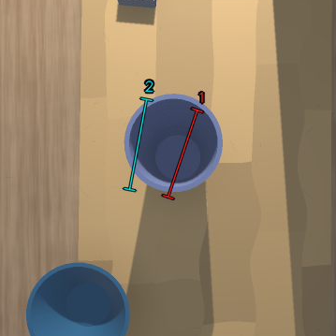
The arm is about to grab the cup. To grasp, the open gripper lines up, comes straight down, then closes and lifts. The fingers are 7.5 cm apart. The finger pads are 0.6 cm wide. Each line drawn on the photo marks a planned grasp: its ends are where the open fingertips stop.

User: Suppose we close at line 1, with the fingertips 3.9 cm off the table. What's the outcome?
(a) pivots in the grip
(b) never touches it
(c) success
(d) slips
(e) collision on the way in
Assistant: c
